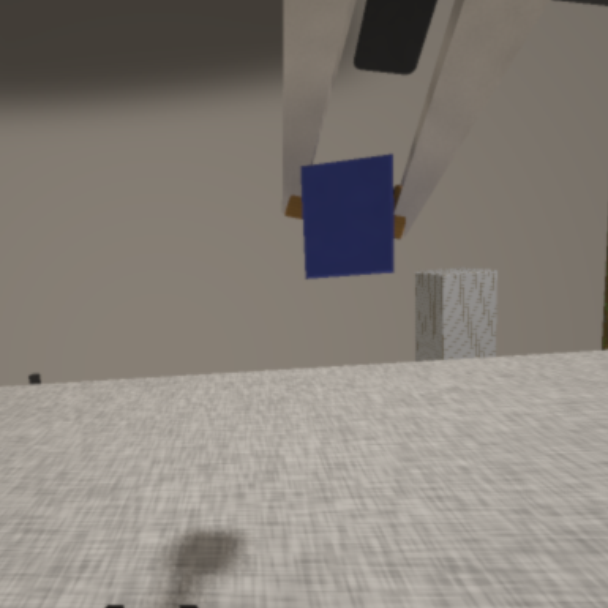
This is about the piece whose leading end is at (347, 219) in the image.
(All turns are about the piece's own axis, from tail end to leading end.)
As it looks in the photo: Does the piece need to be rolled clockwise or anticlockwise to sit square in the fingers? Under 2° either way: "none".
Clockwise
